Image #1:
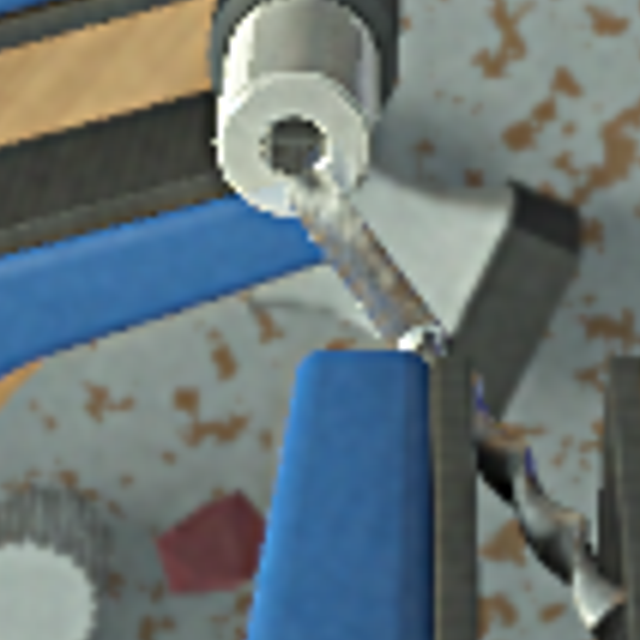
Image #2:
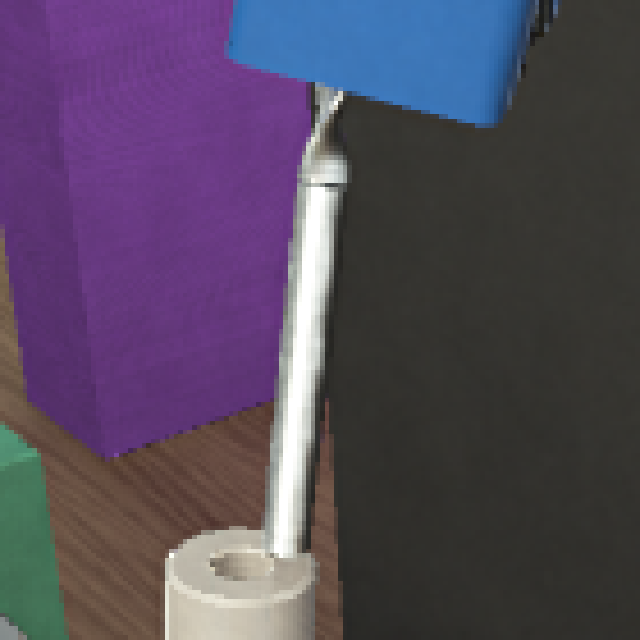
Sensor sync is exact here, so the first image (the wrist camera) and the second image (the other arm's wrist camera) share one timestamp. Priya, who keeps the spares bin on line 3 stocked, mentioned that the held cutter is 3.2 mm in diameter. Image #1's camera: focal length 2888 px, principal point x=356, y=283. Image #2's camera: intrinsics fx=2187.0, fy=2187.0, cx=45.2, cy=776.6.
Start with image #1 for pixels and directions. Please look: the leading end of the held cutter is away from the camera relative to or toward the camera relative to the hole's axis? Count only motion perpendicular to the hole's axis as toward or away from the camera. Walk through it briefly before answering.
Image #1: leading end at x=309, y=190, hole at x=295, y=147
Image #2: leading end at x=284, y=554, hole at x=240, y=562
Let g be the gap along the axis, d the offset away from image #1's camera, and s the offset to the right in image #1
s ≈ 1.1 mm
In image #1 it looks 2.6 mm out along the axis: 0.4 g + 0.92 d - 0.01 s = 2.6
In image #2 it looks 0.6 mm out along the axis: 0.87 g - 0.16 d + 0.47 s = 0.6
Solving: g = 0.6 mm, d = 2.6 mm
Answer: away

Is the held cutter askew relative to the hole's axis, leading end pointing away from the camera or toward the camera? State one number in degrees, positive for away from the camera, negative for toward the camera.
2

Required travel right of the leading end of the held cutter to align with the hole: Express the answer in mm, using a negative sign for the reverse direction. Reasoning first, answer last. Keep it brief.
Leading end at x=309, y=190, hole at x=295, y=147
Gap along the axis ≈ 0.5 mm
Pushed straight in, it lands at x=310, y=186
Its miss has a component of 18.2 px right
Scale that way ≈ 15.87 px/mm
Offset = 18.2 / 15.87 = 1.1 mm
Answer: -1.1

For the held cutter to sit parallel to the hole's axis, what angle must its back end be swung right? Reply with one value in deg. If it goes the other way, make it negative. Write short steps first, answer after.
Leading end at x=309, y=190
50 mm back along its center line: x=598, y=588
If it were straight, that would be at x=276, y=620
The difference has a component of 319.8 px right
At about 20.91 px/mm, that's 319.8 / 20.91 = 15.3 mm
Its back end leans asin(15.3 / 50) = 18° that way, so its leading end points left
Answer: -18
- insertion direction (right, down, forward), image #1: [0.02, -0.44, 0.90]
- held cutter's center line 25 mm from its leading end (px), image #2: x=325, y=160
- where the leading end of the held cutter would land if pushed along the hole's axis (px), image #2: x=283, y=561

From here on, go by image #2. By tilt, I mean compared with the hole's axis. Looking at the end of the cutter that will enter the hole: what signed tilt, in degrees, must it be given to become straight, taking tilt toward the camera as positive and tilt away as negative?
-18°

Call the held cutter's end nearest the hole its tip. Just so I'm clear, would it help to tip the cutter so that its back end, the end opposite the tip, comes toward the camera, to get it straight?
Yes
